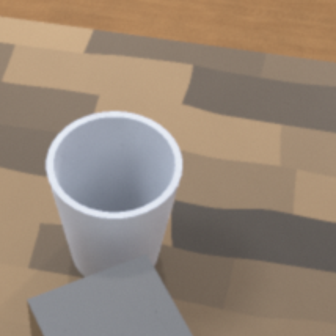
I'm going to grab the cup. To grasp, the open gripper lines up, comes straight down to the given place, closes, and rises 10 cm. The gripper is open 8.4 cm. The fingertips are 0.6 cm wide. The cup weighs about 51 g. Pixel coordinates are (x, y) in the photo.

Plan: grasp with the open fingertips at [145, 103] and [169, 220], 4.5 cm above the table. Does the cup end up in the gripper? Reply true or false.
false
